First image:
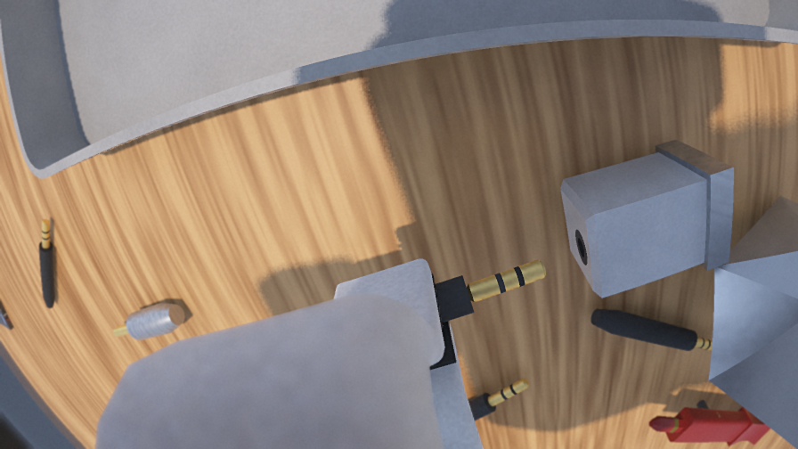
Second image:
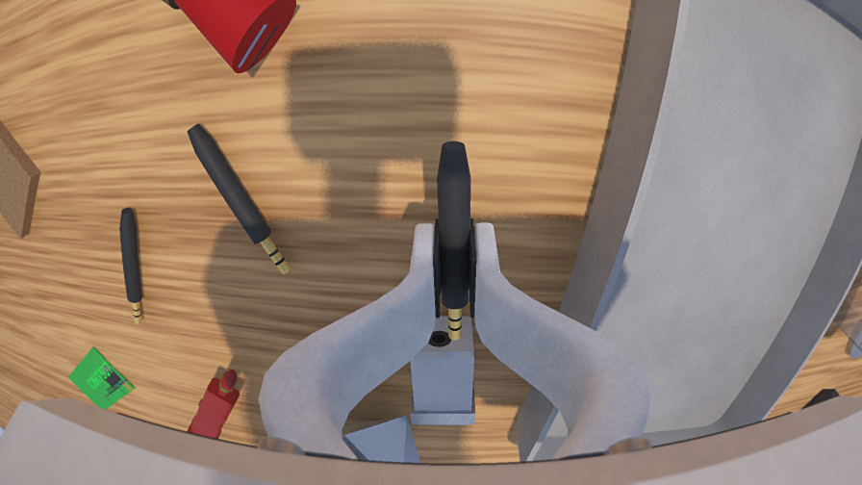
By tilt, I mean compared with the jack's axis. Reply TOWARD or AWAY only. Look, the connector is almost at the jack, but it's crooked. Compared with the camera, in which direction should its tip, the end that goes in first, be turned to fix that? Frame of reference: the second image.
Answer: TOWARD
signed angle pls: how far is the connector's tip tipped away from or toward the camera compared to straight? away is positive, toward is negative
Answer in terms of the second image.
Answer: +8°
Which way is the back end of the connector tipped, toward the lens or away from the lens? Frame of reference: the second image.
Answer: Toward the lens
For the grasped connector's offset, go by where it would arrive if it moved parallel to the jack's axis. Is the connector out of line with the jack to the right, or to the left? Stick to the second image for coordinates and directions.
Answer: right
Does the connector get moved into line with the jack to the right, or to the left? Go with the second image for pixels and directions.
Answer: left
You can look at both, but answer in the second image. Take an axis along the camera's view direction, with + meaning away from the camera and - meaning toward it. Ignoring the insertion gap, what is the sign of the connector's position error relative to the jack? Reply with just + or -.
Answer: -
